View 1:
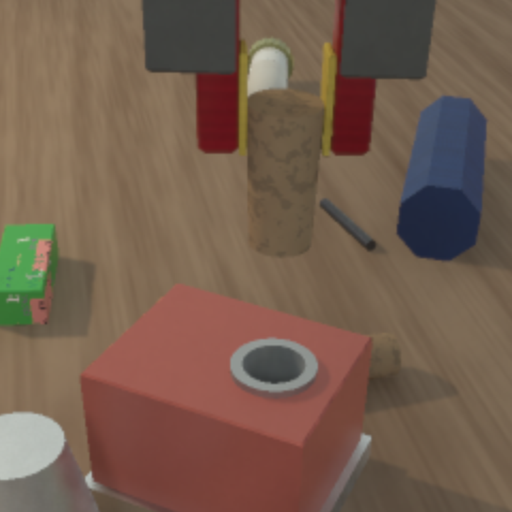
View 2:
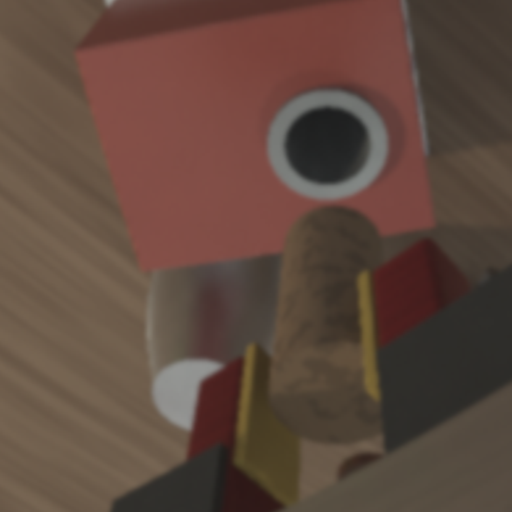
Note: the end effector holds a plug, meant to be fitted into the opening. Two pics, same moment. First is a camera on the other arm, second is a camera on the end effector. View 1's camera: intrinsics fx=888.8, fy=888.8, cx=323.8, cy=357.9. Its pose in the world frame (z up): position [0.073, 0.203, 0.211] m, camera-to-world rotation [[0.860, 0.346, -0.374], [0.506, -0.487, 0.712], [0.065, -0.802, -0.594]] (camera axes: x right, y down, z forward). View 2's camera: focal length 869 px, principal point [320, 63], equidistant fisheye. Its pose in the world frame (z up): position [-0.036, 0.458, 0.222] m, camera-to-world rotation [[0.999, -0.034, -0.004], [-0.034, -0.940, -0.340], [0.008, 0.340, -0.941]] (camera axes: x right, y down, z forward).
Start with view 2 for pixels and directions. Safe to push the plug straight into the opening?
Yes. It's lined up and straight, so guide it straight in.
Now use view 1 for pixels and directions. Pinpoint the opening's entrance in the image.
[274, 363]
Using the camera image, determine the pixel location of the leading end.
[280, 241]
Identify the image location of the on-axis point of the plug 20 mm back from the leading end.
[282, 171]
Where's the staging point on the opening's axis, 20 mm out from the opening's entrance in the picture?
[276, 306]
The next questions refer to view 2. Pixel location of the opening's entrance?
[327, 146]
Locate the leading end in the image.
[333, 247]
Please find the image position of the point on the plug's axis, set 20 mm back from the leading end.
[335, 317]
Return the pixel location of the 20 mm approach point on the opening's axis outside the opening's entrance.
[329, 191]
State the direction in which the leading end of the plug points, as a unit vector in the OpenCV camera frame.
[-0.01, -0.34, 0.94]
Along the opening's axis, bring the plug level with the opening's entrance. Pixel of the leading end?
[329, 146]
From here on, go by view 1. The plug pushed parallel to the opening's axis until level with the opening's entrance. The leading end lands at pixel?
[275, 364]
